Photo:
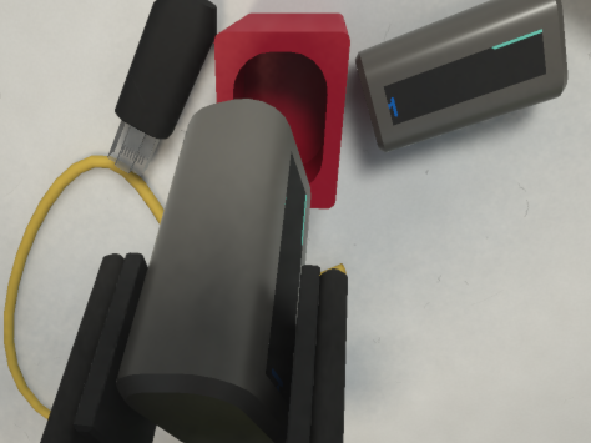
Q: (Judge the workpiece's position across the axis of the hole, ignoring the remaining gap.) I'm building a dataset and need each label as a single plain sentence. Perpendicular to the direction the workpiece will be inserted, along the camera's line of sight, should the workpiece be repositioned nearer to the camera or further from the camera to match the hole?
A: It should be repositioned further from the camera.
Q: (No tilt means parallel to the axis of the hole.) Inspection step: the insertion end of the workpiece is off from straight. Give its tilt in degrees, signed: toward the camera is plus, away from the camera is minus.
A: 24.7°
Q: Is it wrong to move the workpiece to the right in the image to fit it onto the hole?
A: No
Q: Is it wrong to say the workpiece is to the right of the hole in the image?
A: Yes
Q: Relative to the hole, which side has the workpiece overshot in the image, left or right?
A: Left
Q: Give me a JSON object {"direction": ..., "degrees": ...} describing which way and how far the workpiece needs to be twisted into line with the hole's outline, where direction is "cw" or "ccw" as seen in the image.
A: {"direction": "cw", "degrees": 15.0}
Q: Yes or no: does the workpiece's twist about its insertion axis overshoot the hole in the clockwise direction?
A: No
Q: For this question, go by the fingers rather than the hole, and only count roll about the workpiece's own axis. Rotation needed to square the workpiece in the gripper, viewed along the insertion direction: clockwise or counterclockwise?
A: Clockwise
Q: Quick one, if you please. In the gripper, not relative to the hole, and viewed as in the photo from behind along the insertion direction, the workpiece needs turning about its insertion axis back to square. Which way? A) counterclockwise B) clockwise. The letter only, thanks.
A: B
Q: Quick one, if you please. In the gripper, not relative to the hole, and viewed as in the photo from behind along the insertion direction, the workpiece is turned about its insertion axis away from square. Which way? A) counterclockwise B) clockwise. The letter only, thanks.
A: A
